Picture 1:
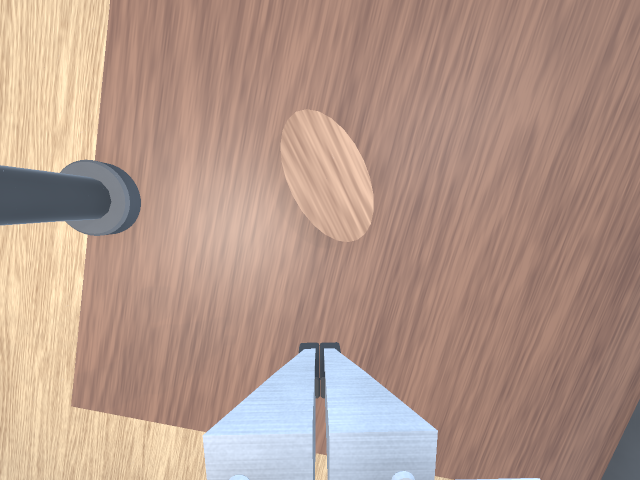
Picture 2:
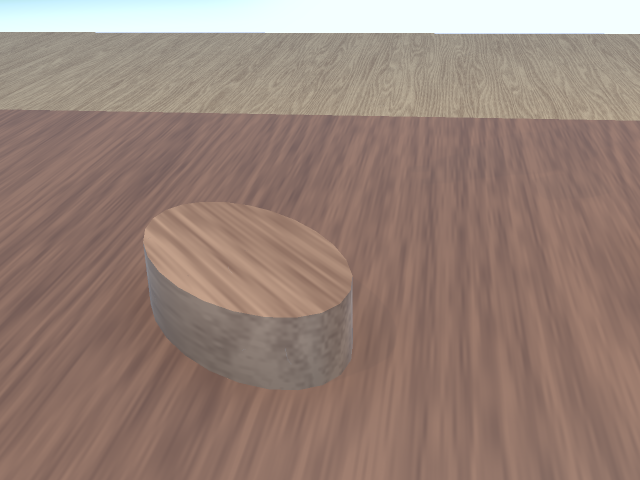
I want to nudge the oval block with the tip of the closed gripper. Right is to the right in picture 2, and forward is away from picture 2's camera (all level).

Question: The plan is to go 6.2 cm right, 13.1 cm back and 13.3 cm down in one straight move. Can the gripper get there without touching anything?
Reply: Yes
